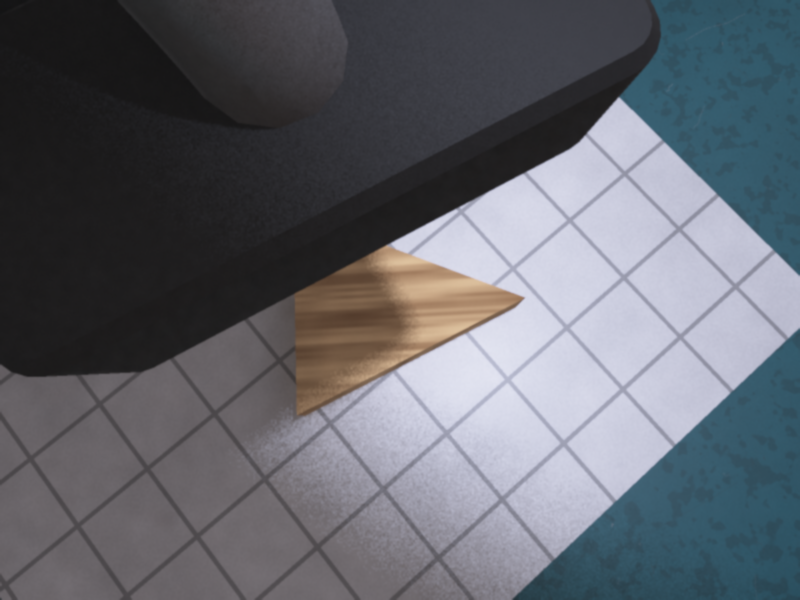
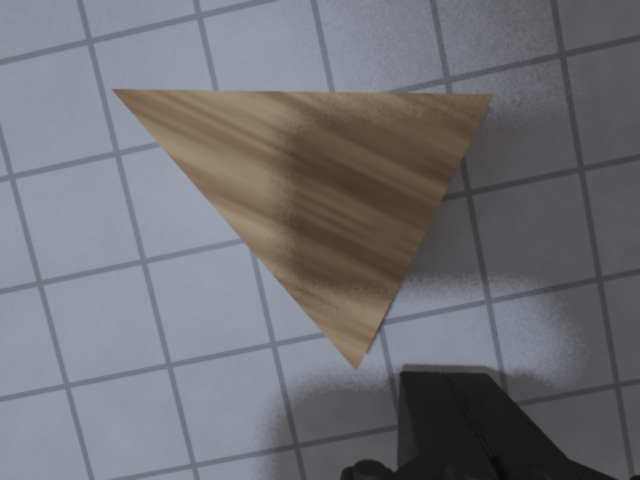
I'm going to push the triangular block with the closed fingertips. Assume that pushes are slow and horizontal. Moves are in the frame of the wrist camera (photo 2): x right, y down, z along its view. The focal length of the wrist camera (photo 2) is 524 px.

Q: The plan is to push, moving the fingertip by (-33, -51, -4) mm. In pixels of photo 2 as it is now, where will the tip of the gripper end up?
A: (303, 200)

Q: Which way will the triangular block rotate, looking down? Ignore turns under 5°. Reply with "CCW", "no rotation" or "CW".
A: CW
